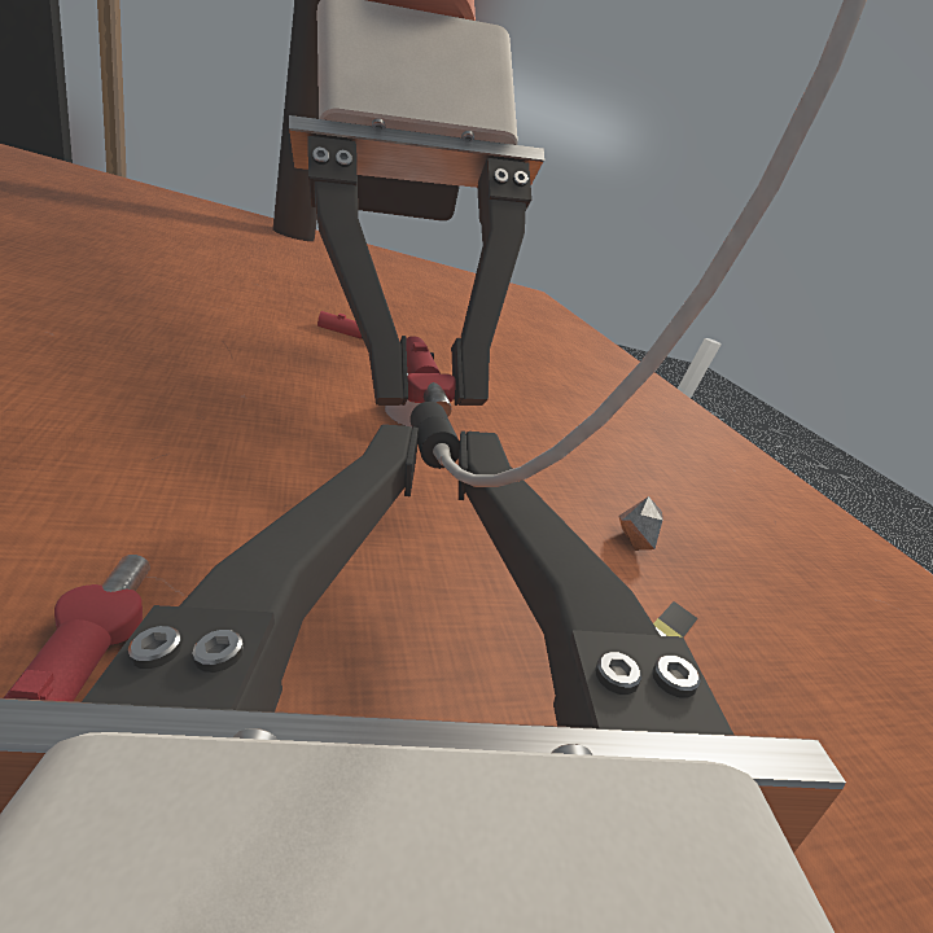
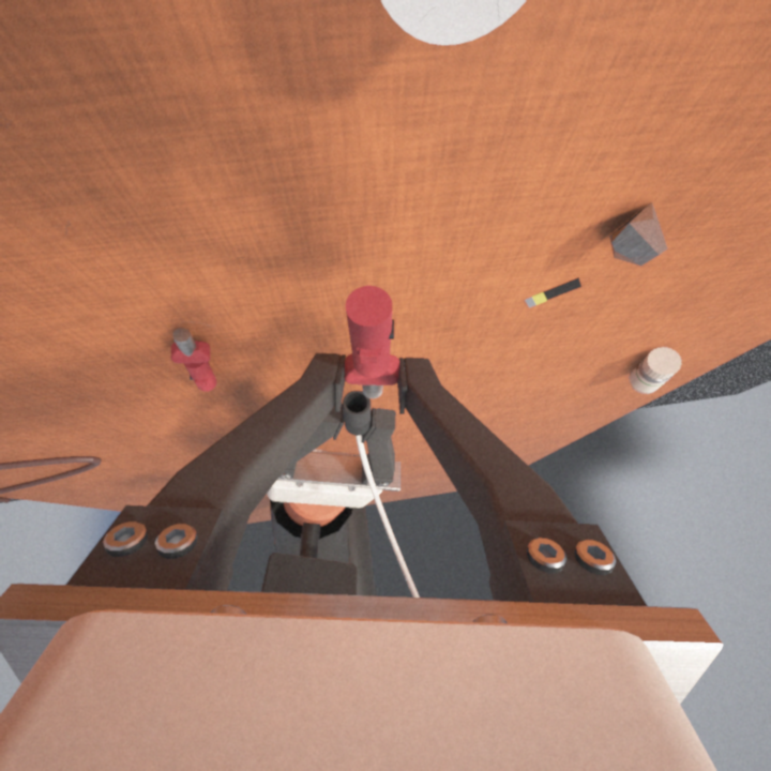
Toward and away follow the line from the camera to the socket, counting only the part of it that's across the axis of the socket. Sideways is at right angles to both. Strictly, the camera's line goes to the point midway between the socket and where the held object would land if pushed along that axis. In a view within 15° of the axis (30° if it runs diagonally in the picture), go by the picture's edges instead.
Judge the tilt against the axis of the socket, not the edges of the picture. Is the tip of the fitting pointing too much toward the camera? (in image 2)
No
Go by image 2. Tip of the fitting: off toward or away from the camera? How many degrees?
Away, 5°
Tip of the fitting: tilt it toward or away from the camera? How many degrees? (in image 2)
Toward, 5°
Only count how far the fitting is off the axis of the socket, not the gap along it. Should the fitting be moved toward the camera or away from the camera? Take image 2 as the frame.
toward the camera
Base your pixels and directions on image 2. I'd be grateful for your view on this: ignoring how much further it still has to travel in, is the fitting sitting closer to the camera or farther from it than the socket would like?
farther
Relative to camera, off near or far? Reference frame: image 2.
Far
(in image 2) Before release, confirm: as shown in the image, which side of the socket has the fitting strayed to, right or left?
Right
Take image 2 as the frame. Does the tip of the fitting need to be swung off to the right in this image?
No.
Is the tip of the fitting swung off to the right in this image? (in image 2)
Yes.
